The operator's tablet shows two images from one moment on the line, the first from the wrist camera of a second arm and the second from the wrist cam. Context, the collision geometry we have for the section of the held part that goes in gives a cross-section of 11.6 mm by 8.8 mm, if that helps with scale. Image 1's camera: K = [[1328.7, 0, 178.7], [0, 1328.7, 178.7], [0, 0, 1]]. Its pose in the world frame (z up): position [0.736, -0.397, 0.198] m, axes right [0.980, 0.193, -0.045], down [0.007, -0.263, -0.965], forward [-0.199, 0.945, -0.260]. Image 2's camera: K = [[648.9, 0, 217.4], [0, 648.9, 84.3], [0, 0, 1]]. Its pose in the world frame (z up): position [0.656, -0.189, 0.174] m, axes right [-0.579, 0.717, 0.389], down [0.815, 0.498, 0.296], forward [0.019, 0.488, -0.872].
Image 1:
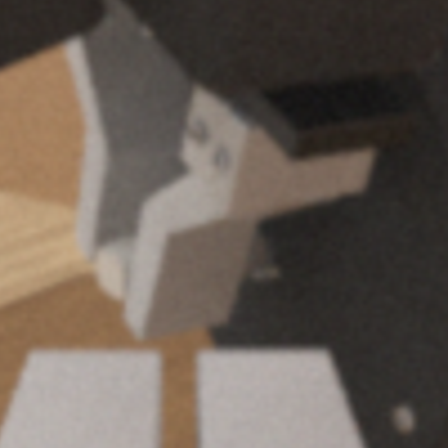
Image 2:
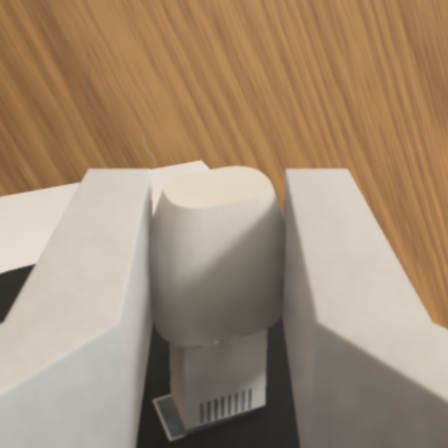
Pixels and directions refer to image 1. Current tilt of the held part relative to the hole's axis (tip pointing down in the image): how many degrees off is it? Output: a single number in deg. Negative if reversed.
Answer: 1
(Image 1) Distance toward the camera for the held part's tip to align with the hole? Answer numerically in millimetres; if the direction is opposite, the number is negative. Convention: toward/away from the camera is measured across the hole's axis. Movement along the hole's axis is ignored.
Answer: 1.3
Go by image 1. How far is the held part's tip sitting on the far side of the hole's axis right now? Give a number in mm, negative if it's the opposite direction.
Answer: 1.3
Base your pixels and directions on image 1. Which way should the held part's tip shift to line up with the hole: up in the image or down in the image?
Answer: Down
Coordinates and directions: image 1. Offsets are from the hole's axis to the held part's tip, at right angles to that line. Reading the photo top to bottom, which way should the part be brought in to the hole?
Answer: Toward the bottom
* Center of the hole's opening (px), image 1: [259, 251]
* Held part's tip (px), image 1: [249, 246]
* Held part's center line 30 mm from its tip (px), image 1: [126, 270]
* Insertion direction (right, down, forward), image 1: [0.88, -0.16, 0.44]
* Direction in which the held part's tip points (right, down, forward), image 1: [0.88, -0.15, 0.45]
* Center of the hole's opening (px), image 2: [203, 406]
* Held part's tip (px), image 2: [217, 400]
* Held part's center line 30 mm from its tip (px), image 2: [217, 214]
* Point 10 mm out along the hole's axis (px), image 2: [202, 348]
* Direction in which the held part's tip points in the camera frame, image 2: [0.00, 0.94, 0.34]
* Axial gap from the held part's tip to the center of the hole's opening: 1.2 mm
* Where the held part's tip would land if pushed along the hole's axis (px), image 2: [217, 407]
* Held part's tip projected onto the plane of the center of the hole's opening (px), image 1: [254, 245]
